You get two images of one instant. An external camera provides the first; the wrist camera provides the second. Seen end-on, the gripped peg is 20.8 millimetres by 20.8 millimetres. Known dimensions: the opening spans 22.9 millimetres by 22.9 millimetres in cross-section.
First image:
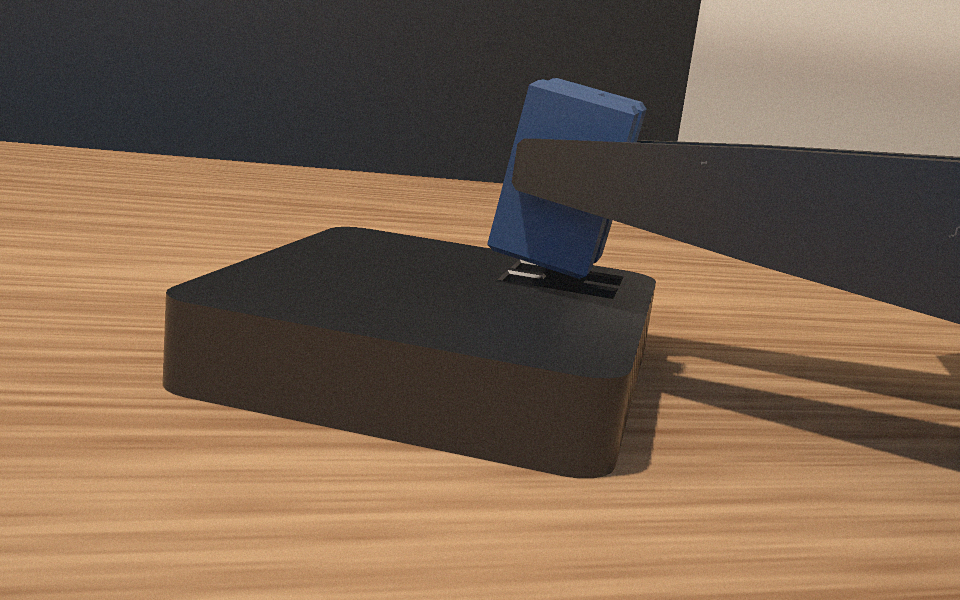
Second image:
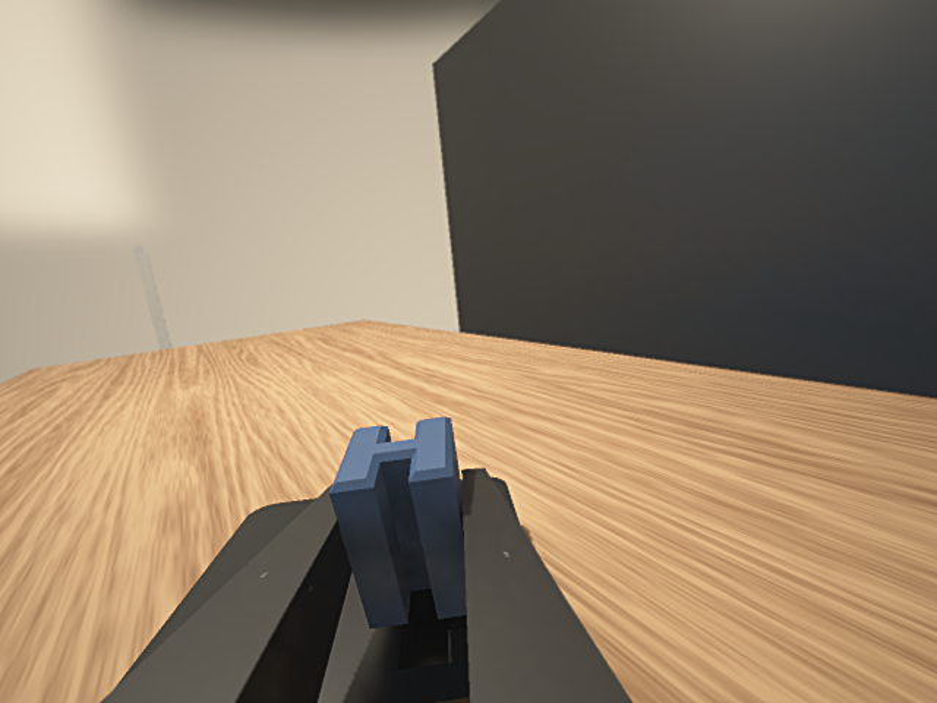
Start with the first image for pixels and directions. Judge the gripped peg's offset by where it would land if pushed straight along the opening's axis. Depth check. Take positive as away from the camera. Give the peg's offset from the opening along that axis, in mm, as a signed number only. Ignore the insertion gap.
-5.3

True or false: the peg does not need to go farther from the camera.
False

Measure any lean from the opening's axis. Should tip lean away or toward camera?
toward

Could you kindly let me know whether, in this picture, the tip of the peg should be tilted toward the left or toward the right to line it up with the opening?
The tip should be tilted toward the right.

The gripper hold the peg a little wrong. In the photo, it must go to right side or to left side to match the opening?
Right side

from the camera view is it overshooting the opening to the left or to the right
to the left
